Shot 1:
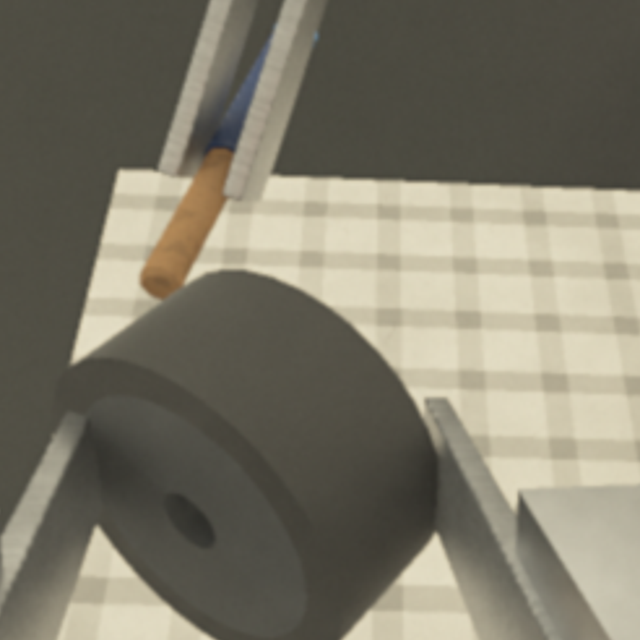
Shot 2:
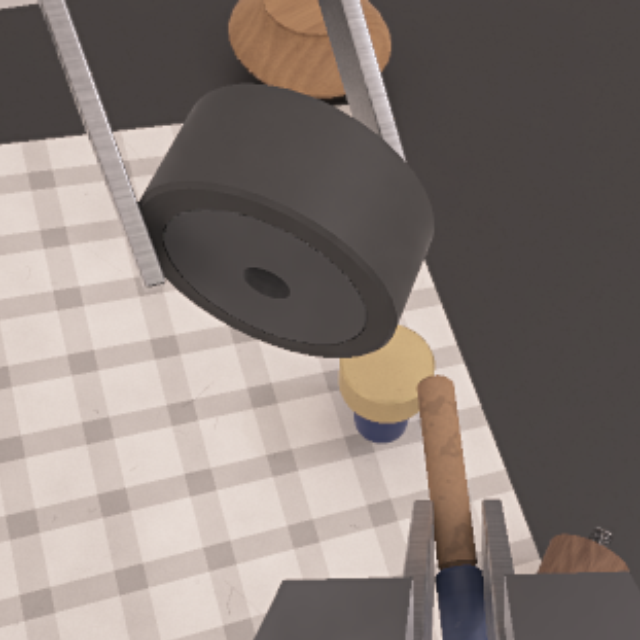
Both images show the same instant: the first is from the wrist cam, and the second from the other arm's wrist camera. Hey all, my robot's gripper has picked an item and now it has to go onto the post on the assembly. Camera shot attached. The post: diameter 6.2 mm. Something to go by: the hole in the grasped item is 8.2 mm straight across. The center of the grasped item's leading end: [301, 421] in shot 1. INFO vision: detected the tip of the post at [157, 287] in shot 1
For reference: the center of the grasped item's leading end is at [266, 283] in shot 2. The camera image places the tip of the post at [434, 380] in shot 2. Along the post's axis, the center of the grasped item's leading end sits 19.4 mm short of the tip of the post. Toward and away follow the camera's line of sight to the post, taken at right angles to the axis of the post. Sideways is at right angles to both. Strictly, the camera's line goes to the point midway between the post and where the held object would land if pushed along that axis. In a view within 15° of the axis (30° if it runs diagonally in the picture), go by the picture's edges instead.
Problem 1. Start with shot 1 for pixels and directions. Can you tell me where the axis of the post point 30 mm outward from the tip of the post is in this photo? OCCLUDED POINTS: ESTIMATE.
[74, 438]

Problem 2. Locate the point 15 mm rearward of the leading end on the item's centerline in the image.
[222, 491]

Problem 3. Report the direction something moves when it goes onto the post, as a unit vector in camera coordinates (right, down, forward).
[0.19, -0.67, 0.71]

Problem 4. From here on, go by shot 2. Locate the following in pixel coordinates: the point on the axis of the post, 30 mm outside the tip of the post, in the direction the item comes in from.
[415, 227]

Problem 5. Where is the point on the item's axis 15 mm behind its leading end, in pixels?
[299, 214]

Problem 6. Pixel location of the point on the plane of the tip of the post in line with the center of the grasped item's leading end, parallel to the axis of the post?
[273, 389]

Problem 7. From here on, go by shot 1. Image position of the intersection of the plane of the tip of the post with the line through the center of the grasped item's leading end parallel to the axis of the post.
[336, 323]

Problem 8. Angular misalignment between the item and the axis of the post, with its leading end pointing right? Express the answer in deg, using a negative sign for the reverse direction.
23.1

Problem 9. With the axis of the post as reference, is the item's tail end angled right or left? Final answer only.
left

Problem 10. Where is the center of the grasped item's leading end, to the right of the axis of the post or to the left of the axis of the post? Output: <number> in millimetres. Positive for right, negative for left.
24.7

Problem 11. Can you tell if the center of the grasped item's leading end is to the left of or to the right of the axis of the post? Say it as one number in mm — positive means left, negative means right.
-24.7

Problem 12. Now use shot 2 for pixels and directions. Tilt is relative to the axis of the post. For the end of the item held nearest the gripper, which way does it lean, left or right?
right

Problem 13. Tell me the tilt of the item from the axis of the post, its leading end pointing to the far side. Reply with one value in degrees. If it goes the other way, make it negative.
-2.0

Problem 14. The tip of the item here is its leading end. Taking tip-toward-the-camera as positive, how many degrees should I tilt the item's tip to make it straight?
-2.0 degrees

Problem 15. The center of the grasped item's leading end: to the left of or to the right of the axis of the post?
left

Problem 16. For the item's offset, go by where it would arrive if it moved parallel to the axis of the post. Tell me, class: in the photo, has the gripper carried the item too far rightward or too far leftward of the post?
It has carried it too far leftward.
